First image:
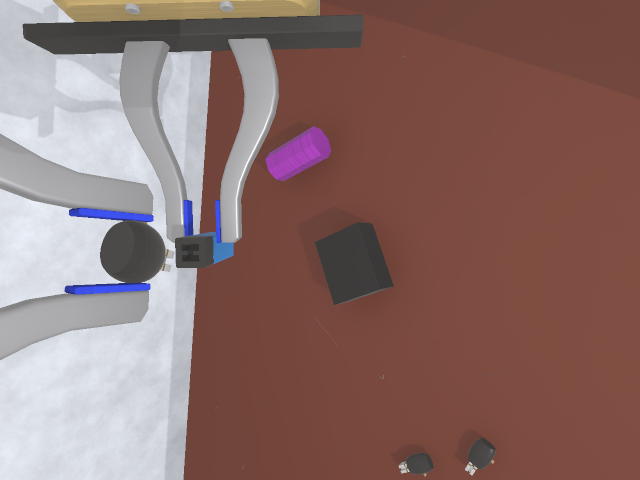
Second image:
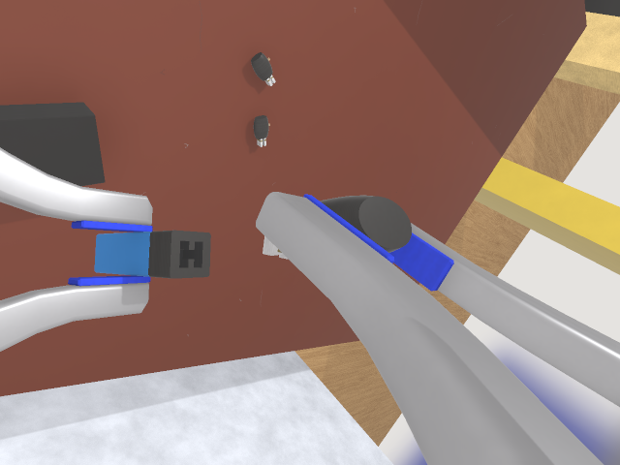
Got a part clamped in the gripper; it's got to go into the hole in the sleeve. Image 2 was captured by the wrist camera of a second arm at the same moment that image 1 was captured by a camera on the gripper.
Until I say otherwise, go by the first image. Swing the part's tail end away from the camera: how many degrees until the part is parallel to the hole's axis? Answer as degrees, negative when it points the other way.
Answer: 8
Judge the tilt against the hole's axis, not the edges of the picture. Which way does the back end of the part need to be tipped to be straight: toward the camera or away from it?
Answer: The back end needs to be tipped away from the camera.
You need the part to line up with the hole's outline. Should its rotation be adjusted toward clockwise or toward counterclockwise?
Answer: It should be adjusted toward counterclockwise.
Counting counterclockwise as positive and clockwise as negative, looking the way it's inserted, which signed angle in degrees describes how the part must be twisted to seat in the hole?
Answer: 10°
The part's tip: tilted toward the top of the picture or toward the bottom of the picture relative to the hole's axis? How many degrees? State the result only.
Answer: 12° down
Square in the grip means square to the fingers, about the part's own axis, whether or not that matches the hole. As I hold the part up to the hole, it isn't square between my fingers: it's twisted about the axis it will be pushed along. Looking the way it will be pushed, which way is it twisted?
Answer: Clockwise
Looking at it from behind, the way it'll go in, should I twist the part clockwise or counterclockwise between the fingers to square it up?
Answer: counterclockwise
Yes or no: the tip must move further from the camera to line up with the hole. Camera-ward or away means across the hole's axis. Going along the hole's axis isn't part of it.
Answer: yes
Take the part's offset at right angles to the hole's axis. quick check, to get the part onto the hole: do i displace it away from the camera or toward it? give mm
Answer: away from the camera, 3.0 mm
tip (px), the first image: (162, 260)
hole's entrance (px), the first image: (190, 252)
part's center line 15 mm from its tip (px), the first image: (141, 254)
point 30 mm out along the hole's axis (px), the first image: (152, 263)
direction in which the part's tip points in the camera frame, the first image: [-0.04, 0.17, 0.99]
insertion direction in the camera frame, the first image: [0.04, -0.07, 1.00]
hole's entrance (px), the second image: (191, 254)
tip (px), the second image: (276, 241)
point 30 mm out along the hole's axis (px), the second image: (281, 255)
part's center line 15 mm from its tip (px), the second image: (325, 233)
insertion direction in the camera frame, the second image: [-0.81, 0.03, 0.59]
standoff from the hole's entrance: 29.3 mm
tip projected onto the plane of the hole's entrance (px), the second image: (188, 243)
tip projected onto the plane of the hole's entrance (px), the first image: (197, 250)
